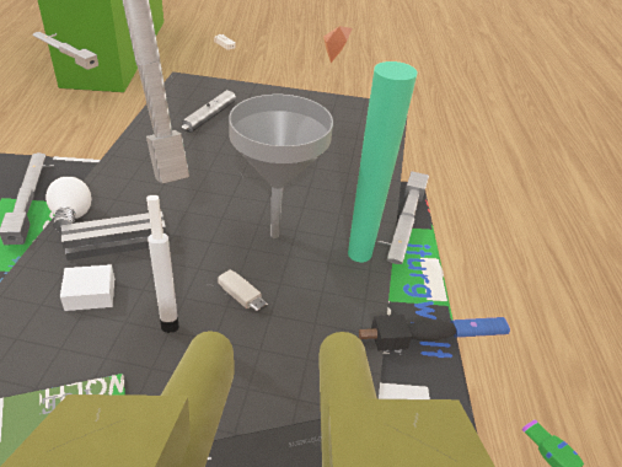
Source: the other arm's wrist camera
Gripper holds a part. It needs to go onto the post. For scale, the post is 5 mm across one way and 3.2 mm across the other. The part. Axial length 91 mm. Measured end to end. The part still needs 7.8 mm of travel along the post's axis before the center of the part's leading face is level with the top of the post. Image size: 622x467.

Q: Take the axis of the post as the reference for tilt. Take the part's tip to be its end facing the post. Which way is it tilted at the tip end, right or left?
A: right

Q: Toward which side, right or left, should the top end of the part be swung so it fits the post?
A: right

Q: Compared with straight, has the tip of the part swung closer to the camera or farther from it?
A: closer

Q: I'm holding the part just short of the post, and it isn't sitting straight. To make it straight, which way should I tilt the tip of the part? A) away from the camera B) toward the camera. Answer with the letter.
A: A

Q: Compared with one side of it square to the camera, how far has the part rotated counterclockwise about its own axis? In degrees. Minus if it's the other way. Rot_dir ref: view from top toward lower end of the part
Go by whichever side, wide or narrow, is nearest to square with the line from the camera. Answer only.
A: 12

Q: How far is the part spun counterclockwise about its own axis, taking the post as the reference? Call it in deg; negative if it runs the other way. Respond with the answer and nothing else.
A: 22

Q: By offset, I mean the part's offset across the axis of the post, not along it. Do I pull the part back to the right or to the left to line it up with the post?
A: left
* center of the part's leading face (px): (172, 178)
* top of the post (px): (152, 197)
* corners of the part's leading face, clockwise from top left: (155, 178), (183, 171), (190, 177), (161, 184)
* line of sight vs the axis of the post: 54 deg
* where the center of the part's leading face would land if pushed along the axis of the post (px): (174, 192)
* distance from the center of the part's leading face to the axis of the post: 9 mm
